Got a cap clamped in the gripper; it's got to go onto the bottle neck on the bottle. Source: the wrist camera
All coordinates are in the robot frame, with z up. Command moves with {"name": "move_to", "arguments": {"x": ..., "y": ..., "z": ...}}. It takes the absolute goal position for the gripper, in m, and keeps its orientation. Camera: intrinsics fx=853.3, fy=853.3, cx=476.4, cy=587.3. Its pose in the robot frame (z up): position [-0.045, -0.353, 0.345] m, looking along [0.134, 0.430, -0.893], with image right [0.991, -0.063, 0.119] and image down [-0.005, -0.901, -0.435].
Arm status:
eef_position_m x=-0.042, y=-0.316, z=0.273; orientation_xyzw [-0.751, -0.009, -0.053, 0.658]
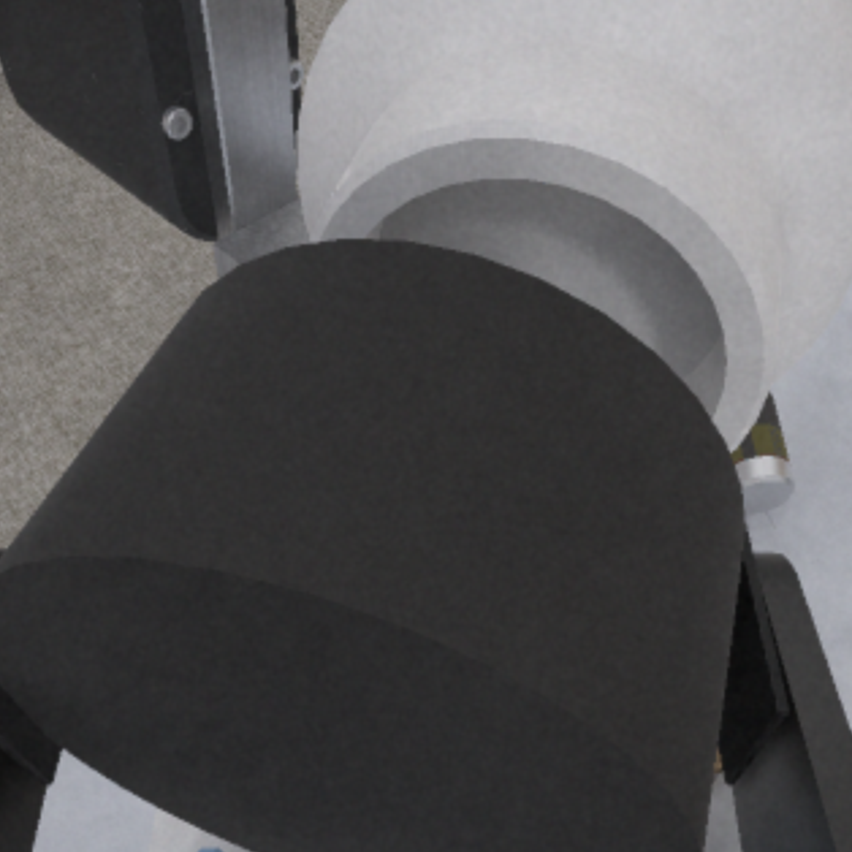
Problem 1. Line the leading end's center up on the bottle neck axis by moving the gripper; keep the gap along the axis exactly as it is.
{"name": "move_to", "arguments": {"x": -0.039, "y": -0.317, "z": 0.273}}
